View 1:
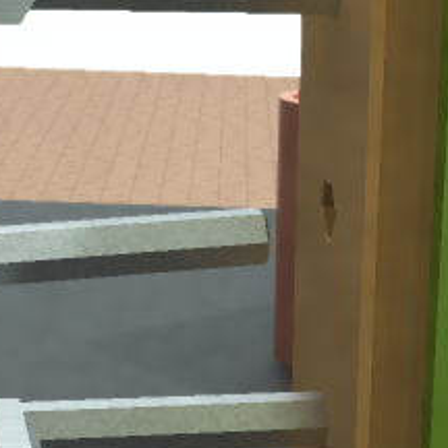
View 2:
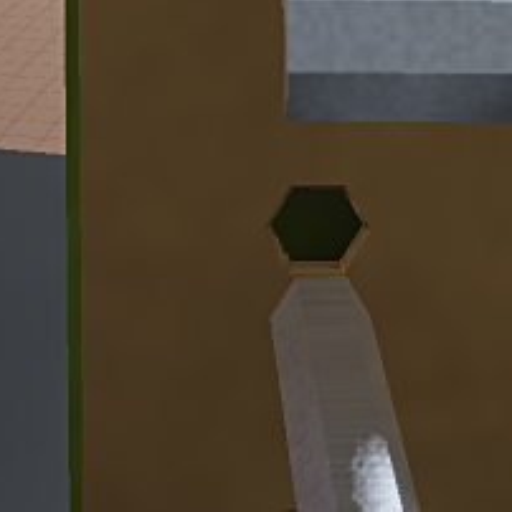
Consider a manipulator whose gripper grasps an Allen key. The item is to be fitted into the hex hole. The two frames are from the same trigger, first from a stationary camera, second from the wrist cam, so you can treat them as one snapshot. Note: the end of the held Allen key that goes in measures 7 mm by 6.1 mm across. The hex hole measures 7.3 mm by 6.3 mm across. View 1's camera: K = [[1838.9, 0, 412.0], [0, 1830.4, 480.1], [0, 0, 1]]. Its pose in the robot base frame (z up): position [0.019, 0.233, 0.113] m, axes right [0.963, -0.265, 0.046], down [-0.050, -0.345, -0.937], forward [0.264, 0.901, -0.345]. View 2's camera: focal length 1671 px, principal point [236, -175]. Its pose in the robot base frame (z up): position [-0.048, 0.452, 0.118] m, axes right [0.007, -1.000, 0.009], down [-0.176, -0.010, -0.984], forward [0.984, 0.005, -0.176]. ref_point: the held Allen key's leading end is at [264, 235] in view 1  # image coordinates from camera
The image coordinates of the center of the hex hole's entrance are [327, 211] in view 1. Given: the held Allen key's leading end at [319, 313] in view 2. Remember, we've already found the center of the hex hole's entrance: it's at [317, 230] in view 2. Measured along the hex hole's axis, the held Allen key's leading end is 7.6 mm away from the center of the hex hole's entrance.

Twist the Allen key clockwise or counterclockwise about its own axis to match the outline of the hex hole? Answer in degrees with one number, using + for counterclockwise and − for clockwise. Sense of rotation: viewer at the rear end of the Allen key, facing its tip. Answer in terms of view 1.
0
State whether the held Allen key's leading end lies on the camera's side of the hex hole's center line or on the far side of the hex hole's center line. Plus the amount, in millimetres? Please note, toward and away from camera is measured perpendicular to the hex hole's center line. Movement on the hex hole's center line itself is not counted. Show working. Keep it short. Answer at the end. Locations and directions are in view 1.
View 1: tip at [264, 235], hex hole at [327, 211]
View 2: tip at [319, 313], hex hole at [317, 230]
Let g be the gap along the axis, d the offset away from view 1's camera, and s the offset downward in view 1
s ≈ 2.8 mm
In view 1 it looks 7.6 mm out along the axis: 0.97 g + 0.22 d = 7.6
In view 2 it looks -0.4 mm across the axis (right is positive): -0.99 d + 0.11 s = -0.4
Solving: g = 7.7 mm, d = 0.7 mm
Answer: far side, 0.7 mm
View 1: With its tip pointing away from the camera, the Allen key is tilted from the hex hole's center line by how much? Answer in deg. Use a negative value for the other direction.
3
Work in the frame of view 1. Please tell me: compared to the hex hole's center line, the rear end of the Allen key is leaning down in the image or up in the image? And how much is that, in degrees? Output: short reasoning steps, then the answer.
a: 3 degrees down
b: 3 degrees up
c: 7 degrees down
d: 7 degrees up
Tip at [264, 235]
20 mm back along its center line: [97, 248]
If it were straight, that would be at [95, 238]
The difference has a component of 10.3 px down in the image
At about 8.63 px/mm, that's 10.3 / 8.63 = 1.2 mm
Its rear end leans asin(1.2 / 20) = 3° that way, so its tip points up in the image
Answer: a
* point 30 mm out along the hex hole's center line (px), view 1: [74, 214]
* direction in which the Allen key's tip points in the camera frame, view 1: [0.95, -0.11, 0.30]
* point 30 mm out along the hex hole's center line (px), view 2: [338, 449]
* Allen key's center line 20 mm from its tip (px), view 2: [354, 487]
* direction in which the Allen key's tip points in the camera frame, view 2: [-0.05, -0.22, 0.97]
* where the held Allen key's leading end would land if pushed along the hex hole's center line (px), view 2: [315, 266]
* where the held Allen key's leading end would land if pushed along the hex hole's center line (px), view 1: [326, 234]
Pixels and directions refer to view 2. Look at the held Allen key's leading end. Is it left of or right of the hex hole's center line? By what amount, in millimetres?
left, 0.4 mm
